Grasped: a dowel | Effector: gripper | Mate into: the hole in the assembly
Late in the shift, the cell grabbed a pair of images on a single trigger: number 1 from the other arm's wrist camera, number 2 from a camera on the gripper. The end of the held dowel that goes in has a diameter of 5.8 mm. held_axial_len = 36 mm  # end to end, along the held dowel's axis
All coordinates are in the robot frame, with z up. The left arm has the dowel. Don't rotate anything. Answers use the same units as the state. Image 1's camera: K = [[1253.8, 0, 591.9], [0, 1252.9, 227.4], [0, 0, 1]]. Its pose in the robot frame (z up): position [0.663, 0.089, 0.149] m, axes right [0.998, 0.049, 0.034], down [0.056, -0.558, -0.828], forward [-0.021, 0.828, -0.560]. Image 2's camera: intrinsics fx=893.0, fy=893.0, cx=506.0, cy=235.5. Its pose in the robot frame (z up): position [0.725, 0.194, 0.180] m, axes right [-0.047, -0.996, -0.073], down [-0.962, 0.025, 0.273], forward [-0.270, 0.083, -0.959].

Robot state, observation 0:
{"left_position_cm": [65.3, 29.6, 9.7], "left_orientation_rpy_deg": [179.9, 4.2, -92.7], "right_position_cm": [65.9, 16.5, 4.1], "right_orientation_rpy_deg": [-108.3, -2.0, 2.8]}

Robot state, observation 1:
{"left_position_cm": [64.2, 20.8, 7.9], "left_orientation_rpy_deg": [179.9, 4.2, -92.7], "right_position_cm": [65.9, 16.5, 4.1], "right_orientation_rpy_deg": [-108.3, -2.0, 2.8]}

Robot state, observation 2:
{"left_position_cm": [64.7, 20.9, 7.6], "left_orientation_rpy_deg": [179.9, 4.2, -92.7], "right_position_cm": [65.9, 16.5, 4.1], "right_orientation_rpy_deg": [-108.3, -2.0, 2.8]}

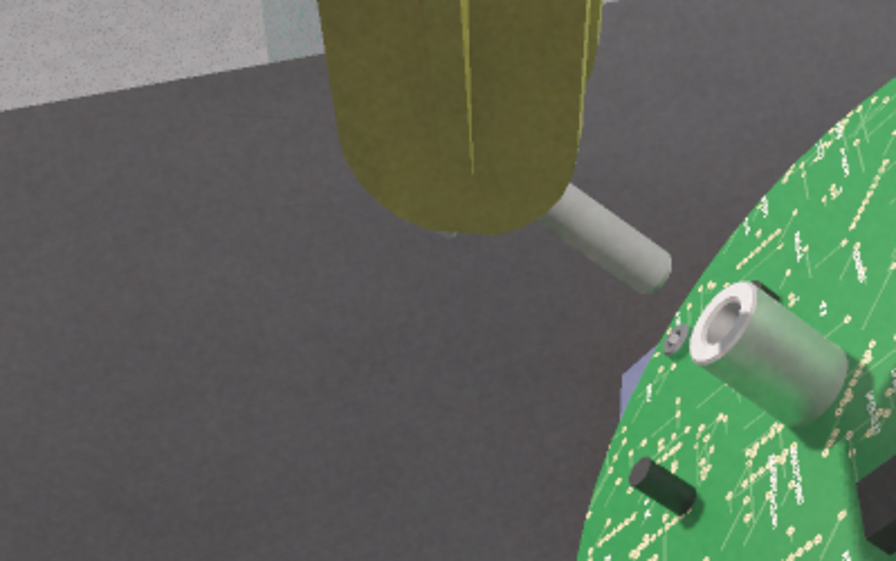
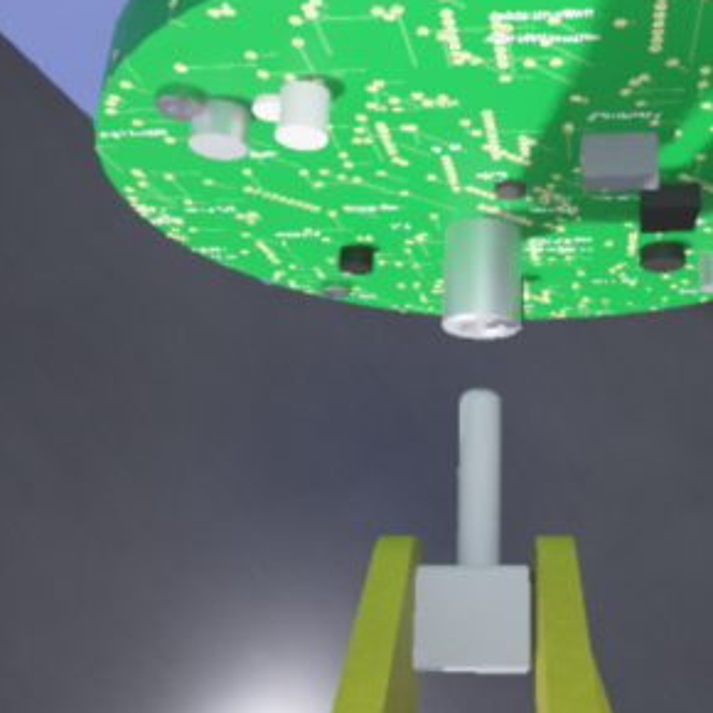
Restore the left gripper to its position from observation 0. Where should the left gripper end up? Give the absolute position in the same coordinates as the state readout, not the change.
[65.3, 29.6, 9.7]

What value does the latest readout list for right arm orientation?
[-108.3, -2.0, 2.8]

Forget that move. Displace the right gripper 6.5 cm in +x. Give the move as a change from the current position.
[6.5, 0.0, 0.0]
